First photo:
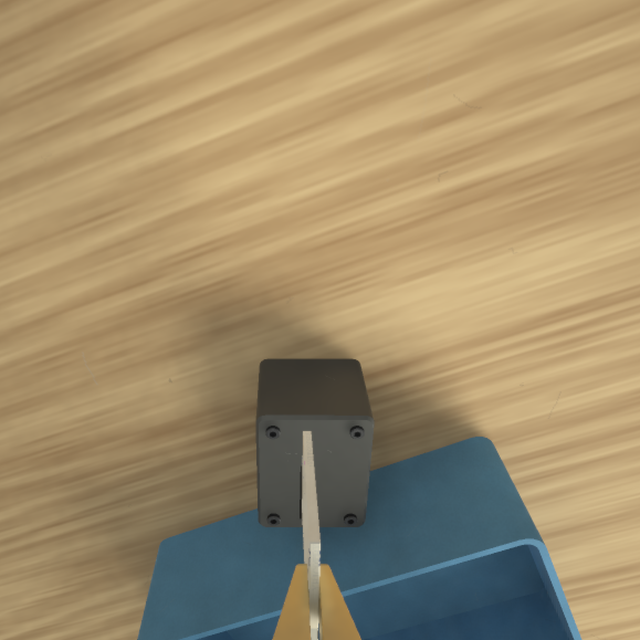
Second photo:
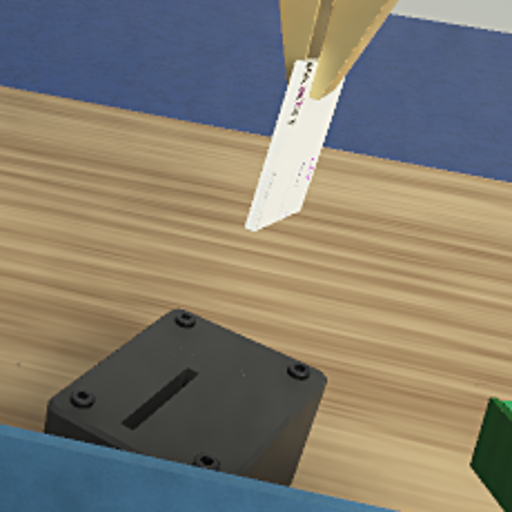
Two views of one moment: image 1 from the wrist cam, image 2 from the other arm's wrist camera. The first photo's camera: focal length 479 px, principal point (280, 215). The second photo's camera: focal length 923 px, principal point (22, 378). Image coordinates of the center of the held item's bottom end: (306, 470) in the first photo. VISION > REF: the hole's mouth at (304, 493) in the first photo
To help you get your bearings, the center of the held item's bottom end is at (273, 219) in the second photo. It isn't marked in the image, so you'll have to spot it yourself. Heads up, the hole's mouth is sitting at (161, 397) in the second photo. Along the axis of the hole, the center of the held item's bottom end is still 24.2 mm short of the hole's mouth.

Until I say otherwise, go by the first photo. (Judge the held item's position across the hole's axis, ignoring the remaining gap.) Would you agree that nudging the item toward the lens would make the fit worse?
Yes

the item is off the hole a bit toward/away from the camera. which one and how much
toward, 38.2 mm

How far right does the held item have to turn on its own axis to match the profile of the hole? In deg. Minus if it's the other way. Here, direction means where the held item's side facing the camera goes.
0

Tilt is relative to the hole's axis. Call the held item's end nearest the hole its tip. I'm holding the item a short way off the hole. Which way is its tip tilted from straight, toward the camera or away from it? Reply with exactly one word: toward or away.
away

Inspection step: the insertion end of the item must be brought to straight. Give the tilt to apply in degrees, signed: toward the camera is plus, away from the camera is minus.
8°
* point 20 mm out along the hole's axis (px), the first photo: (307, 553)
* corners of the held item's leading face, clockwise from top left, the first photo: (302, 430), (311, 430), (309, 509), (301, 509)
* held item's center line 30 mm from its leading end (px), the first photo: (313, 583)
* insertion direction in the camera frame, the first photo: [0.00, -0.36, 0.93]
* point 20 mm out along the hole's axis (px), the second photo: (181, 308)
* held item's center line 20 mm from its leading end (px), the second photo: (304, 122)
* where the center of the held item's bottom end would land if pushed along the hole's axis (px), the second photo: (246, 319)
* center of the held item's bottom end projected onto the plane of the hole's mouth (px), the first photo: (302, 403)
